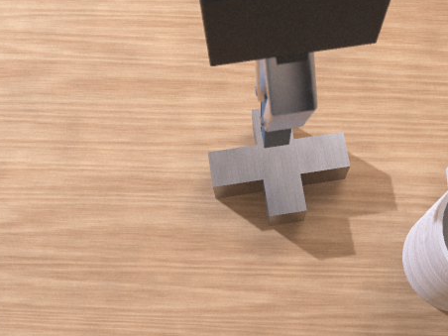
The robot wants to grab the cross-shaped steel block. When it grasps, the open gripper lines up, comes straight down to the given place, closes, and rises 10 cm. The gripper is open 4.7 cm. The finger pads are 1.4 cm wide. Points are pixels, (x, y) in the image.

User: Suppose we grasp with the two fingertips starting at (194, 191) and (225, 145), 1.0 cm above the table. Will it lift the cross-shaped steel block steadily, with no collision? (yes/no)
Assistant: no
